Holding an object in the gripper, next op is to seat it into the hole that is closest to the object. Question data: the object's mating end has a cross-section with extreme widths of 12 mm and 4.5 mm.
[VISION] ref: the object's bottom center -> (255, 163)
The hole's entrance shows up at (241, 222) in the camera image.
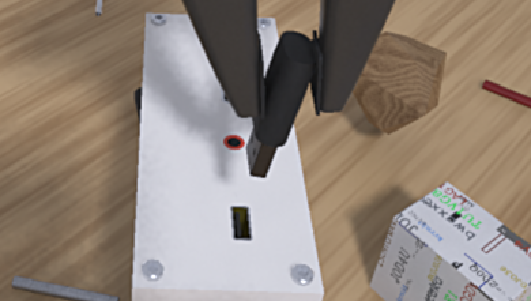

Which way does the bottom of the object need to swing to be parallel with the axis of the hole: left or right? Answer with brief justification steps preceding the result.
Bottom at (255, 163)
30 mm back along its center line: (288, 74)
If it were straight, that would be at (269, 77)
The difference has a component of 18.7 px right
At about 4.08 px/mm, that's 18.7 / 4.08 = 4.6 mm
Its tail end leans asin(4.6 / 30) = 9° that way, so its bottom points left
Answer: right

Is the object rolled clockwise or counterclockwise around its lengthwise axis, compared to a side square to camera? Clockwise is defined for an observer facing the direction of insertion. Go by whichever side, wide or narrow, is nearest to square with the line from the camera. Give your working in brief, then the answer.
Across its bottom, its midline runs from (247, 161) to (263, 164)
Square to the camera, that would run from (247, 160) to (263, 166)
So it's rolled about 19° counterclockwise
Answer: counterclockwise

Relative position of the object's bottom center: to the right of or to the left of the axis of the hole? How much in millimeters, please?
1.3 mm right

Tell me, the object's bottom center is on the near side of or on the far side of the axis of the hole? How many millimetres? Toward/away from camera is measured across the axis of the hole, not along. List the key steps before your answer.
Bottom at (255, 163), hole at (241, 222)
Gap along the axis ≈ 33.4 mm
Pushed straight in, it lands at (242, 241)
Its miss has a component of 18.1 px to the near side
Scale that way ≈ 2.6 px/mm
Offset = 18.1 / 2.6 = 7.0 mm
Answer: 7.0 mm to the near side

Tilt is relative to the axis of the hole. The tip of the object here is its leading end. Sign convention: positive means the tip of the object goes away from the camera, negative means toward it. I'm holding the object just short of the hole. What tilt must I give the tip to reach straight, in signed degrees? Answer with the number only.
7

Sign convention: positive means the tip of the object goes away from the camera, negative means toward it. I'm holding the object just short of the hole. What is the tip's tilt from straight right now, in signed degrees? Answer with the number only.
-7

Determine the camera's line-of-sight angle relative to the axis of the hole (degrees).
40
